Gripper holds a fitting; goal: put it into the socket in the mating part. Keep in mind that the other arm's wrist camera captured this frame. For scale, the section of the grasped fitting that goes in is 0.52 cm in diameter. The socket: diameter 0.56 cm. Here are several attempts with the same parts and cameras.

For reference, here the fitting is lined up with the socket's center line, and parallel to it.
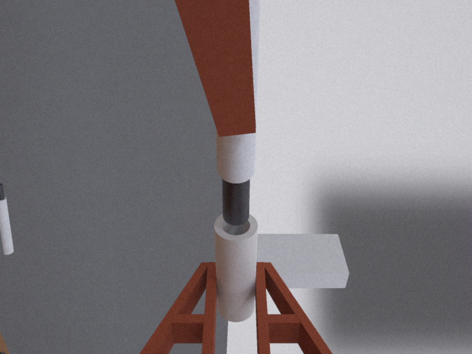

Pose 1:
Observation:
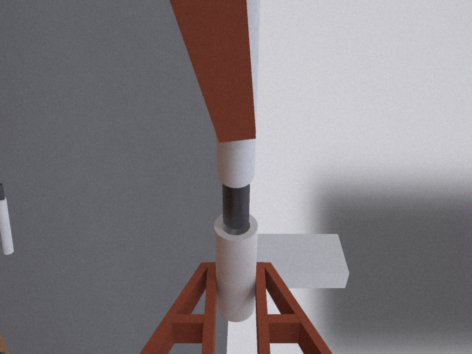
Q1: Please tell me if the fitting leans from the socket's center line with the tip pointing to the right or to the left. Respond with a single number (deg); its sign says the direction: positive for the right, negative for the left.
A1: 0.0

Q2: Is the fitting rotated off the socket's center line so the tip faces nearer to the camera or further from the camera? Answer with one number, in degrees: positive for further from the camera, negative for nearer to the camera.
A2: 0.2

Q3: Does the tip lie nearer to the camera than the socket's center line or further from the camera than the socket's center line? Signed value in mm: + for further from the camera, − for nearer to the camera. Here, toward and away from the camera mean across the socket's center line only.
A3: 0
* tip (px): (236, 220)
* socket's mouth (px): (236, 225)
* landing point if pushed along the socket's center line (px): (236, 225)

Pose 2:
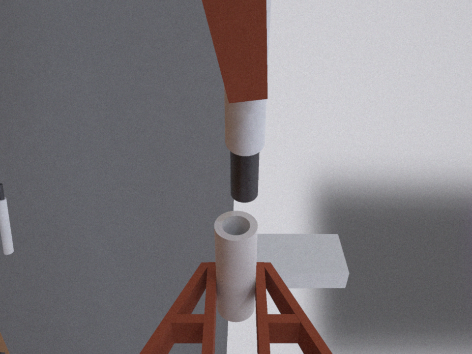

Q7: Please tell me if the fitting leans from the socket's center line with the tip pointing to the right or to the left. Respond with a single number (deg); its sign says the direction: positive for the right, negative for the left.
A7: 0.0

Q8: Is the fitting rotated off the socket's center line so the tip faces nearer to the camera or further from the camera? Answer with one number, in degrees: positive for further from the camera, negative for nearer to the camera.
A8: 0.0

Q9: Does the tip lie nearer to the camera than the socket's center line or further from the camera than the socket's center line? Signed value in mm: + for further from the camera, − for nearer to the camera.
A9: 0
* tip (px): (244, 194)
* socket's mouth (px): (236, 225)
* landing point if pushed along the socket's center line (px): (243, 225)
